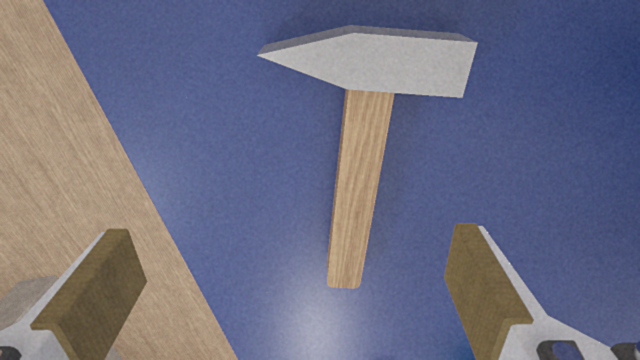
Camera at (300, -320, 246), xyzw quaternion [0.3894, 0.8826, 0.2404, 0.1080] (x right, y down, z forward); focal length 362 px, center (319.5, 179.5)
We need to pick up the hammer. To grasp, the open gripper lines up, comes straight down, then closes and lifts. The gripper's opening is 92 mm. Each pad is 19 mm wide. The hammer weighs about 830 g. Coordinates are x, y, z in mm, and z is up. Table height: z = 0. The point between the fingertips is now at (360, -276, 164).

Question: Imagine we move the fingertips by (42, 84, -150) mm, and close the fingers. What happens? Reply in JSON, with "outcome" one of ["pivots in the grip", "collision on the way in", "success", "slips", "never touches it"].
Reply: {"outcome": "pivots in the grip"}

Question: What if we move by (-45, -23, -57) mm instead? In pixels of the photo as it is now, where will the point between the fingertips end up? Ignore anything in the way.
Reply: (333, 45)

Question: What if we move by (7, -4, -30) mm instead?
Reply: (277, 203)
